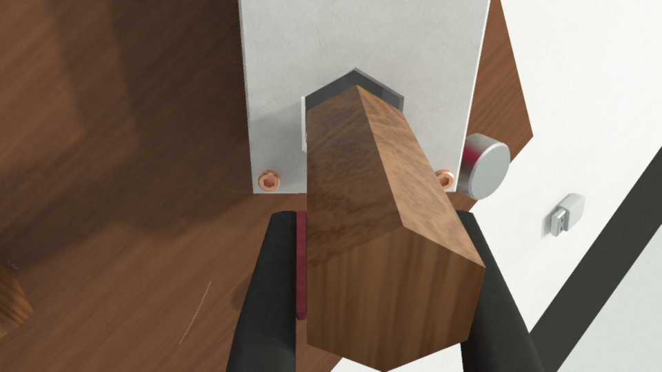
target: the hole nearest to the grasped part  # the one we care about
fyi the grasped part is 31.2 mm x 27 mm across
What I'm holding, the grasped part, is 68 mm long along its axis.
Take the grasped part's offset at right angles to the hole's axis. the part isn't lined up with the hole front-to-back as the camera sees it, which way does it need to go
forward, toward the camera
